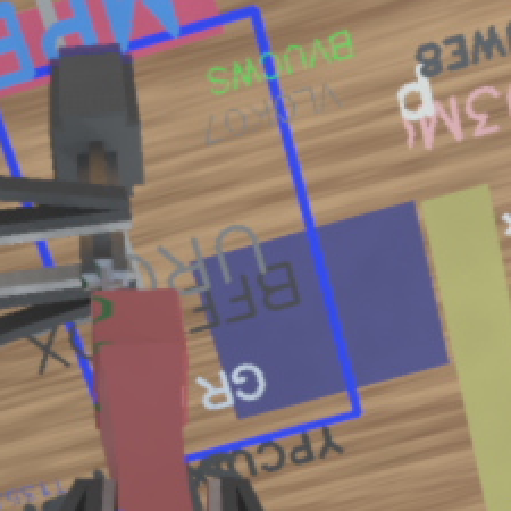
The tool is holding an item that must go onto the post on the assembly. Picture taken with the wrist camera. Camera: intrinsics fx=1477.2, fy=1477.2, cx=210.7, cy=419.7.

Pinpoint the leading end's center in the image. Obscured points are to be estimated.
[135, 326]
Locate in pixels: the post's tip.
[105, 283]
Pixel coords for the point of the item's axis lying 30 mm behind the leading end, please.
[148, 474]
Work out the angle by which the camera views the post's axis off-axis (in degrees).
25°
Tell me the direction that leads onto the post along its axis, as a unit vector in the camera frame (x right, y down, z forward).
[-0.09, -0.50, 0.86]
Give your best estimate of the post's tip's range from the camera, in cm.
18.7 cm
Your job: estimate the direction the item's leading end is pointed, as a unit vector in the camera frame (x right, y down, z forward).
[-0.09, -0.56, 0.82]
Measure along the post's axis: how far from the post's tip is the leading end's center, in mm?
11 mm
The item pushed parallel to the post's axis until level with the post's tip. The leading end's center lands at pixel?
[131, 286]
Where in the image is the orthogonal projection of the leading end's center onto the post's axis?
[107, 323]
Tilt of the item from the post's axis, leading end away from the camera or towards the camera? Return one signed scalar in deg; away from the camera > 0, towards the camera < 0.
-4
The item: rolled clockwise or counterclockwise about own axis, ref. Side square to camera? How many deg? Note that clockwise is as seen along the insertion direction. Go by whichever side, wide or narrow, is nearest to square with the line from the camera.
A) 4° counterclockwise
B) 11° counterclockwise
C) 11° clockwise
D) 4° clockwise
D
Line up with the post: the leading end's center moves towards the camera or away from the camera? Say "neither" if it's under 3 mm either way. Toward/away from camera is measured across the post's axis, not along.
neither
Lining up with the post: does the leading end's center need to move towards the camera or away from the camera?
Towards
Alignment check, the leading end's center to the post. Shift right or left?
Left
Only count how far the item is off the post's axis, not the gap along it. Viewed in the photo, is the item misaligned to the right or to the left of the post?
Right
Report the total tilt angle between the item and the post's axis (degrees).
4°
